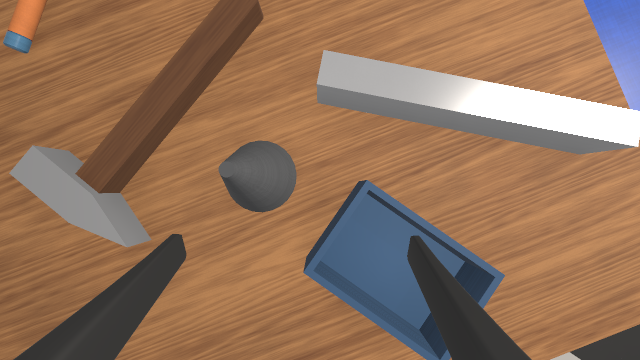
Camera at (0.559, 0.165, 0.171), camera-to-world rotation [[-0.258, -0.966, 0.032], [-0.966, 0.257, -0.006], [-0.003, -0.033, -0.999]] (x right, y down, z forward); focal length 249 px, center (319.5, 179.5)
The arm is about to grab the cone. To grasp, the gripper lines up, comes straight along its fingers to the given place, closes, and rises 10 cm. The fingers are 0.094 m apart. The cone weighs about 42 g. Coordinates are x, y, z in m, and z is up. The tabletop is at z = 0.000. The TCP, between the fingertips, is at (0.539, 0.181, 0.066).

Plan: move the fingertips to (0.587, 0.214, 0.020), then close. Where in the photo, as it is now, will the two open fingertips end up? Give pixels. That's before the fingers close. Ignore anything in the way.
(153, 163) and (308, 164)

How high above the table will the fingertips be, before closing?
0.020 m

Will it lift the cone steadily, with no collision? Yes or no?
Yes
